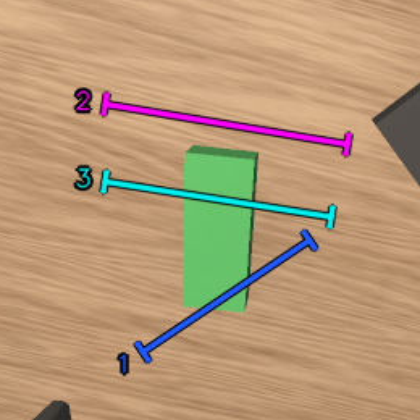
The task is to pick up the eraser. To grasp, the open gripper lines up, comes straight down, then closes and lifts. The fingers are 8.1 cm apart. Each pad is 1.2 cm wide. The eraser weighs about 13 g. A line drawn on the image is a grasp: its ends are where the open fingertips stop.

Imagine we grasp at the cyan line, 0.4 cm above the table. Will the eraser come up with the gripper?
Yes.
